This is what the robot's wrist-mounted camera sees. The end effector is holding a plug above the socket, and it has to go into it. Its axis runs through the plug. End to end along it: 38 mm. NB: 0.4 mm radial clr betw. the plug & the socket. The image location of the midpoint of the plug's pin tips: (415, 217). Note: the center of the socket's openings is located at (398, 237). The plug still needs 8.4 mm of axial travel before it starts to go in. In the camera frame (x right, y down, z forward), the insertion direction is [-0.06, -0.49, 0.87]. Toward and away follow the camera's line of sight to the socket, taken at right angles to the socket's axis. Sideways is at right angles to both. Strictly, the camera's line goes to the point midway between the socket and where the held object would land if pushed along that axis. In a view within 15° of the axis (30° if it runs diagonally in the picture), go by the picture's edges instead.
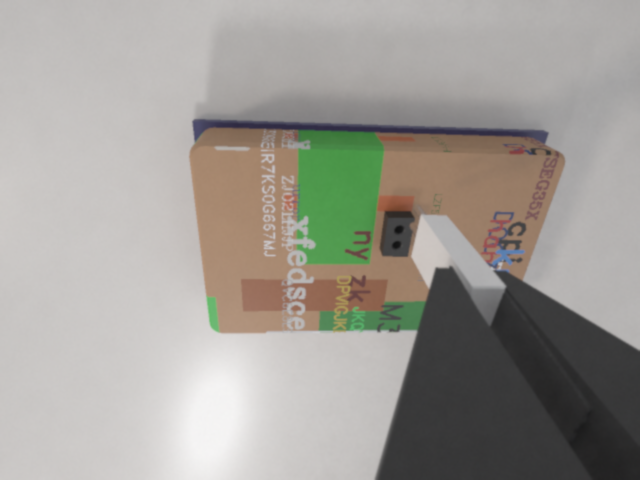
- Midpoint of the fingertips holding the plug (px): (461, 288)
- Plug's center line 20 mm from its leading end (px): (443, 258)
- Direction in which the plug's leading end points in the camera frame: [-0.09, -0.49, 0.87]
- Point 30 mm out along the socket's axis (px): (429, 303)
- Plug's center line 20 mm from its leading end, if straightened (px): (440, 258)
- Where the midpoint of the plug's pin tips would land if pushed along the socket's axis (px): (407, 203)
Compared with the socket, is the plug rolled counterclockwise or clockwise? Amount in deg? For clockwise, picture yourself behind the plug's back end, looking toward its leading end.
Clockwise, 2°
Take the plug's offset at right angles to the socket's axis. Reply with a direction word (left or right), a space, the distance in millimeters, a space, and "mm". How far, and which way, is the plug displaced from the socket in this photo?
right 6.6 mm
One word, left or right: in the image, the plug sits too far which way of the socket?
right
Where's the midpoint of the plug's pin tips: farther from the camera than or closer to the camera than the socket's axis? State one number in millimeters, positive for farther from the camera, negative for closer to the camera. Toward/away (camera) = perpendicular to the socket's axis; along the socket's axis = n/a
-8.7
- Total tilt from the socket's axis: 2°
